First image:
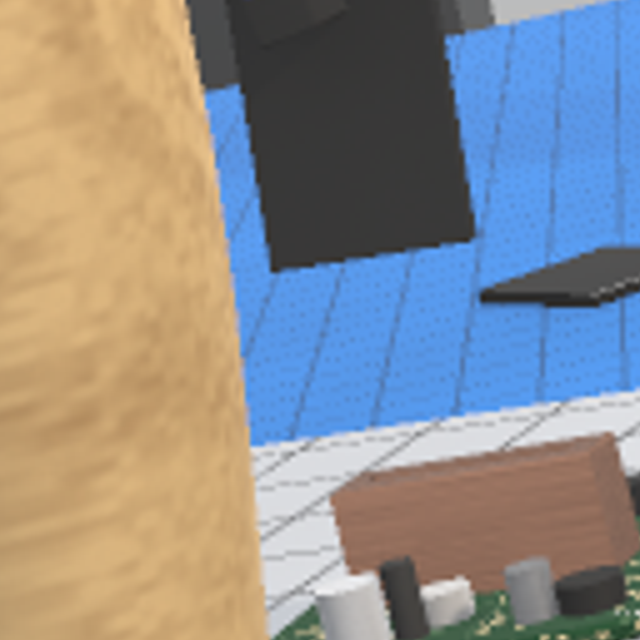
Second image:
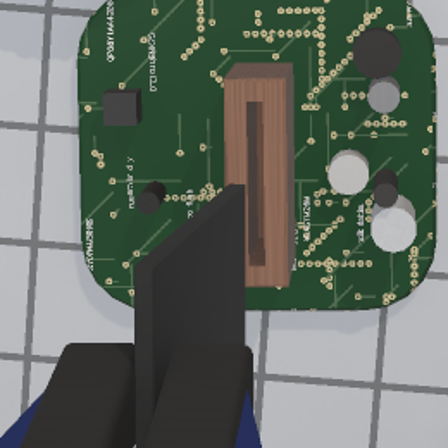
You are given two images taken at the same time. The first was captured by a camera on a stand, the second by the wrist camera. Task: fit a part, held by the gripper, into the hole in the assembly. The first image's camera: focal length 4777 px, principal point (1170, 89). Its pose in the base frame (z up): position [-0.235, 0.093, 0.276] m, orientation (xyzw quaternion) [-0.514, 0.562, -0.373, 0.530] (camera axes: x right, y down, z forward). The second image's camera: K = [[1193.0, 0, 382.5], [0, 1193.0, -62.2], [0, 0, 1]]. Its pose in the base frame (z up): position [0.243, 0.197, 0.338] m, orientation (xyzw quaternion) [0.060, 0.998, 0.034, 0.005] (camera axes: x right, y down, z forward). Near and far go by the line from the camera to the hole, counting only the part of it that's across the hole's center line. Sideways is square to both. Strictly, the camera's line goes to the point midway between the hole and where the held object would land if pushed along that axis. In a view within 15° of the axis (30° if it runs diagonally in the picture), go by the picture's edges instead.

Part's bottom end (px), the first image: (374, 257)
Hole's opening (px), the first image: (471, 462)
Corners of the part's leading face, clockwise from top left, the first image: (271, 273), (279, 272), (478, 240), (471, 241)
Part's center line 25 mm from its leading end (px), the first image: (337, 34)
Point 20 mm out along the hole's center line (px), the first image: (428, 290)
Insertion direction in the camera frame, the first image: [0.21, 0.96, 0.16]
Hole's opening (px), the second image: (255, 184)
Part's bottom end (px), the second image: (237, 278)
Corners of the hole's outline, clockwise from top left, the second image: (246, 101), (262, 101), (265, 266), (248, 266)
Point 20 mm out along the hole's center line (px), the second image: (238, 226)
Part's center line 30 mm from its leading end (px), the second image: (151, 377)
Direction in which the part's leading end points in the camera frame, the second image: [0.17, -0.05, 0.98]
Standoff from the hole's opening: 24.9 mm
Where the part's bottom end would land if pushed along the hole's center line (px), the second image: (259, 218)
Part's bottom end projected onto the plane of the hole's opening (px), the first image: (428, 470)
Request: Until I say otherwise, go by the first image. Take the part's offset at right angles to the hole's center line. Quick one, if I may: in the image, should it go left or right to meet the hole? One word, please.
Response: right
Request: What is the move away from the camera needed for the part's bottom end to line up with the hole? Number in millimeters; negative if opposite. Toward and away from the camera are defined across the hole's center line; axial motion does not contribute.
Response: -1.5
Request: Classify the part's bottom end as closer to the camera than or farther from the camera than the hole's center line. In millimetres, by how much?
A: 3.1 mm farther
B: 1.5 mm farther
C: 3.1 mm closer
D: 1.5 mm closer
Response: B
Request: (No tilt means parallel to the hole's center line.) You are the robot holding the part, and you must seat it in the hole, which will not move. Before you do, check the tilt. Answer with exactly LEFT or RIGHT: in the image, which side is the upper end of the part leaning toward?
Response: RIGHT
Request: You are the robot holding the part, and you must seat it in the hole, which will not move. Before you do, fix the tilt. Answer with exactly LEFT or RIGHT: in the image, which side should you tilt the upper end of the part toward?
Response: LEFT
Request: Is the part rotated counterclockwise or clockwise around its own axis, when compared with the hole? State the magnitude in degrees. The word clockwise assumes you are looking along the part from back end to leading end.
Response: Clockwise, 1°
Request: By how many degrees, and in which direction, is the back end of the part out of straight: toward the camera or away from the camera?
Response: 8°, away from the camera
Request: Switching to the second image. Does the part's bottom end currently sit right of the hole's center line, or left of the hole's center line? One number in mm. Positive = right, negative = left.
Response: 2.3
